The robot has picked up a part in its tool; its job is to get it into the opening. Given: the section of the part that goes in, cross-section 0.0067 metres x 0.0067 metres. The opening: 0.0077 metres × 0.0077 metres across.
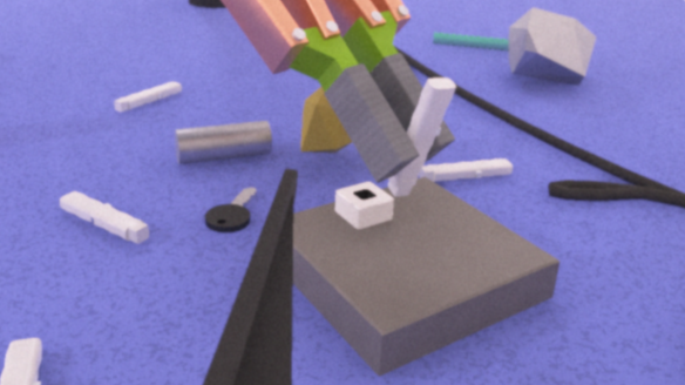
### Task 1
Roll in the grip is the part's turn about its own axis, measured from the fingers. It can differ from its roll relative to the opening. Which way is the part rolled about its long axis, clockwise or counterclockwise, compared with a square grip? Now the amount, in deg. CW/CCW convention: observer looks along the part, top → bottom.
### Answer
Can't tell exactly from this view: somewhere between 42° clockwise and 11° clockwise. A closer look or another angle would help.

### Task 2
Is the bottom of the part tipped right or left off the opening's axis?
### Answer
left

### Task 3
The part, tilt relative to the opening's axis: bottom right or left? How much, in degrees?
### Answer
left, 13°

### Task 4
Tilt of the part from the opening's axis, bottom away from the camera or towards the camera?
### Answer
away

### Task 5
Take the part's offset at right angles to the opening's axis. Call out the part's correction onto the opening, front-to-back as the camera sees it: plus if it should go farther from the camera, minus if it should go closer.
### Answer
+15.7 mm

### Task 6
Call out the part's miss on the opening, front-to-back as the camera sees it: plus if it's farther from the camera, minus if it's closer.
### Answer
-15.7 mm

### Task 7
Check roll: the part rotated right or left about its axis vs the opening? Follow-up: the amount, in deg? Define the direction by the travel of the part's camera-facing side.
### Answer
Hard to tell from this view: somewhere between 19° left and 11° right. I'd look again from closer, or from another side.
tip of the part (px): (398, 190)
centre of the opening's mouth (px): (364, 194)
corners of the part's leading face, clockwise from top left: (386, 184), (401, 182), (410, 195), (394, 197)
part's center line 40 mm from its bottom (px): (432, 105)
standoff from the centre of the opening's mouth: 11.5 mm
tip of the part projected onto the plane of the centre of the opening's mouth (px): (395, 216)
